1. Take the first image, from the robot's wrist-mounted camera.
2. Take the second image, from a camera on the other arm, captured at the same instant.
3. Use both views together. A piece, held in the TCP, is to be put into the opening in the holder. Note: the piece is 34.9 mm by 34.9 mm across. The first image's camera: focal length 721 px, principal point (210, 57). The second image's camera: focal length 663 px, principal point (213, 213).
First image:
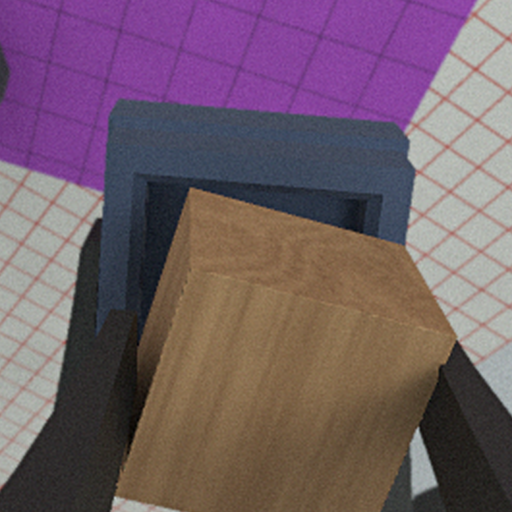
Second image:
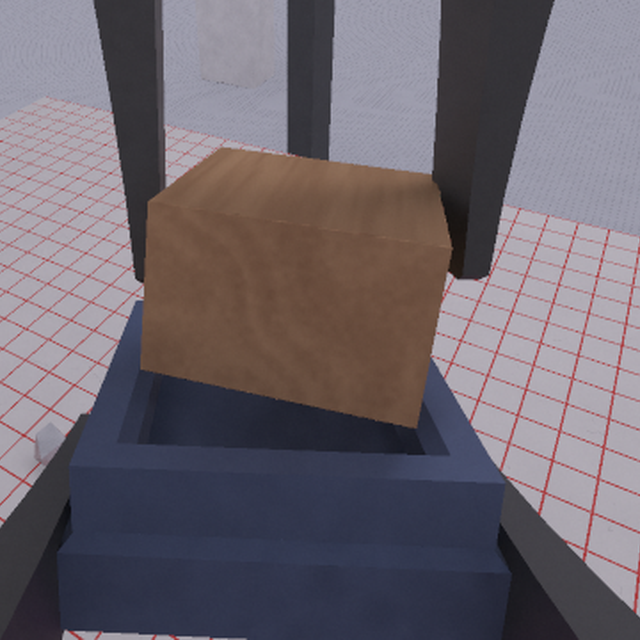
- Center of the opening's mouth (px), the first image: (246, 297)
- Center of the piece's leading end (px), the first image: (263, 312)
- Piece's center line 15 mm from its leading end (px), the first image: (274, 376)
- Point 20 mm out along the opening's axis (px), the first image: (249, 372)
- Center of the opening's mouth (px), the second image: (274, 368)
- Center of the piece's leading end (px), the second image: (292, 335)
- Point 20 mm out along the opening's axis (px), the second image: (279, 241)
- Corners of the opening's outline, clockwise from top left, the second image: (167, 315), (373, 322), (429, 445), (135, 434)
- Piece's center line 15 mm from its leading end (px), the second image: (304, 240)
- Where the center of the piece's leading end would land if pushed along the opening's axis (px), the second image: (291, 367)
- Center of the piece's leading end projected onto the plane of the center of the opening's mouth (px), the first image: (262, 295)
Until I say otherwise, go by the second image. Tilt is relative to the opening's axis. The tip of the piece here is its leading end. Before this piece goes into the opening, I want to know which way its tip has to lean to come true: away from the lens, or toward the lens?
Toward the lens
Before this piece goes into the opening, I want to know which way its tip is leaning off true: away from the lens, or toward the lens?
Away from the lens
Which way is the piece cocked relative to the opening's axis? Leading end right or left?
Left
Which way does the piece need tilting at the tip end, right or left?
Right
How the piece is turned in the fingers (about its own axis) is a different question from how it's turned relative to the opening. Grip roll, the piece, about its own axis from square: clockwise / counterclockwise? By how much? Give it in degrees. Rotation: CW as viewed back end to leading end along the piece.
16 degrees clockwise
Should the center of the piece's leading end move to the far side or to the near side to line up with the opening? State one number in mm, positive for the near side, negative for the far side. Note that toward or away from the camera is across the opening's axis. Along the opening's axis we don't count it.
0.8
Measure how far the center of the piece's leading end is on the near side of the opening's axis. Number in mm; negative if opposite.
-0.8
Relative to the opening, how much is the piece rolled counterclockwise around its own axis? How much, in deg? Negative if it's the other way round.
-12
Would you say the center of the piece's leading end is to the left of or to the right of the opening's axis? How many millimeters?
2.5 mm right
